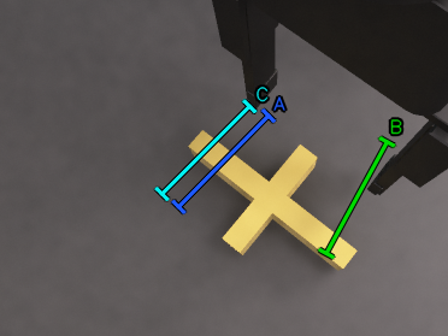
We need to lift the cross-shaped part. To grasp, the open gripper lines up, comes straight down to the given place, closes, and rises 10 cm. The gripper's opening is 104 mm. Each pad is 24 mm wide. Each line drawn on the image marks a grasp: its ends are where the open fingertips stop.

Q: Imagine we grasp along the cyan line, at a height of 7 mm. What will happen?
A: It's held firmly, and lifts cleanly.
